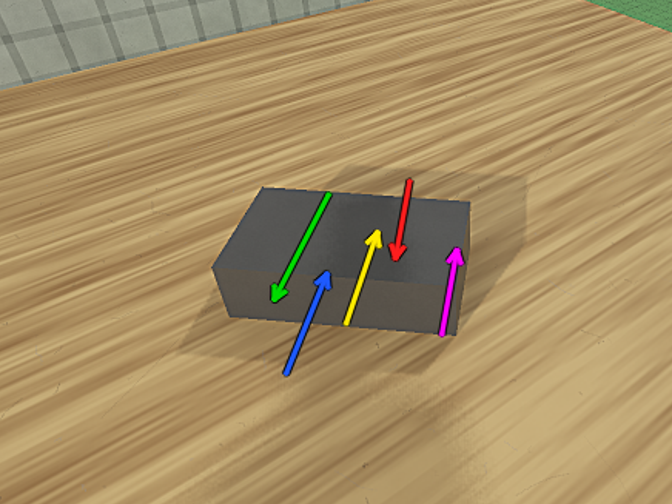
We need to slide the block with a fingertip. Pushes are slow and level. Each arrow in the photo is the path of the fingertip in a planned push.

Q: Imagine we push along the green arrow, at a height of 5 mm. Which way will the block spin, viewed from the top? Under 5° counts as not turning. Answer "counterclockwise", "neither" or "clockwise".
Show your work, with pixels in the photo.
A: The push goes from (328, 194) to (274, 299).
In the photo, it goes mostly down.
The center of mass is at (353, 257). Projected to the push's height, it's at (356, 273).
The push's line passes left of the center of mass.
Pushing down, left of the center of mass, turns it counterclockwise.
Answer: counterclockwise
